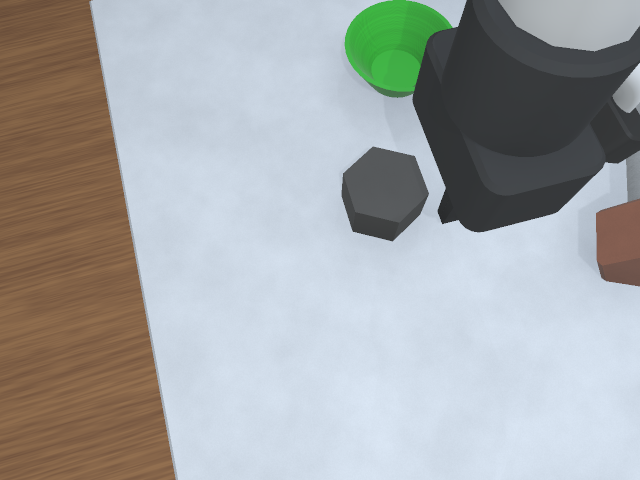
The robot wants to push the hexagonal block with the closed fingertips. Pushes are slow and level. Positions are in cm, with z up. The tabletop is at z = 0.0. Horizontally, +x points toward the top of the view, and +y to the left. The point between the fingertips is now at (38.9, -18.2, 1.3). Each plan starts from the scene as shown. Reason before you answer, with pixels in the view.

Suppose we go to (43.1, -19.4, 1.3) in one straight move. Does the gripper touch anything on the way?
Path of the gripper's tip: (447, 216) to (457, 164)
Height above the table: 1.3 cm to 1.3 cm
Nothing is in the way.
Answer: No.

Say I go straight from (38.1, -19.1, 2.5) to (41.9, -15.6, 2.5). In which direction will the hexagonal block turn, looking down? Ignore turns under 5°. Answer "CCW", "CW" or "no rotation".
Center of mass: (382, 194)
Path: (464, 220) to (410, 171)
Looking along the push, its line passes 2.4 cm right of the center of mass.
Pushing on the right turns it counterclockwise.
Answer: CCW

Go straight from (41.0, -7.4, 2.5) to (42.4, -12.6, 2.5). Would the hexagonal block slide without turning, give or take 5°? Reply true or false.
Center of mass: (382, 194)
Path: (294, 182) to (368, 164)
Looking along the push, its line passes 2.3 cm left of the center of mass.
Pushing on the left turns it clockwise.
Answer: false

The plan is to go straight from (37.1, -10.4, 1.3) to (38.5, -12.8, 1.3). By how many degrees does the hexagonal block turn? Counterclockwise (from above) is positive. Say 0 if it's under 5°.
Center of mass: (382, 194)
Path: (337, 240) to (371, 221)
Looking along the push, its line passes 1.2 cm right of the center of mass.
Pushing on the right turns it counterclockwise.
Answer: 10

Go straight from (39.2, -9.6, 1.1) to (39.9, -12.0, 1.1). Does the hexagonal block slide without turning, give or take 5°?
Center of mass: (382, 194)
Path: (325, 213) to (359, 205)
Looking along the push, its line passes 0.1 cm right of the center of mass.
That leaves almost no lever to turn it.
Answer: Yes

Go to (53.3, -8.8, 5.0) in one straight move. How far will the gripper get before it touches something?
Path of the gripper's tip: (447, 216) to (314, 19)
Height above the table: 1.3 cm to 5.0 cm
After 2.7 cm, a finger hits the hexagonal block at (422, 175).
Answer: About 2.7 cm
